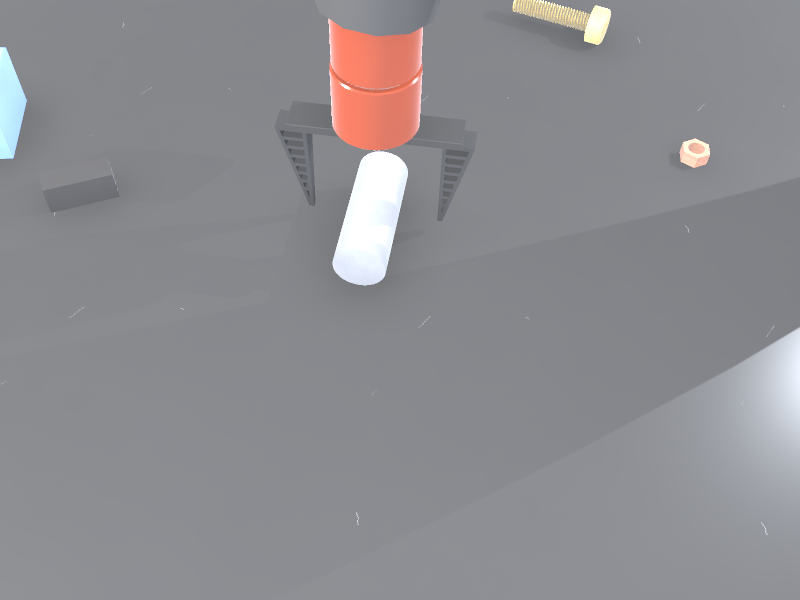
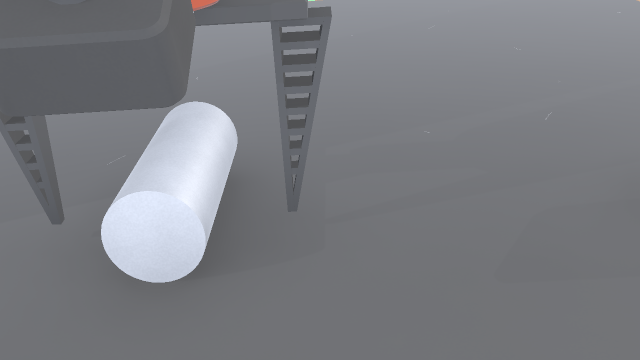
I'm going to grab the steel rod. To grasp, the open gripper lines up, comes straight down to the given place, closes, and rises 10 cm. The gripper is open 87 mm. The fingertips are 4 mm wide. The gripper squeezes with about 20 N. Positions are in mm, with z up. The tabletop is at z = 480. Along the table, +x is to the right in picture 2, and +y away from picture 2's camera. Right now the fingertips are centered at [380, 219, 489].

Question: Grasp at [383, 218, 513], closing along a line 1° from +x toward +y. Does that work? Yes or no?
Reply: No
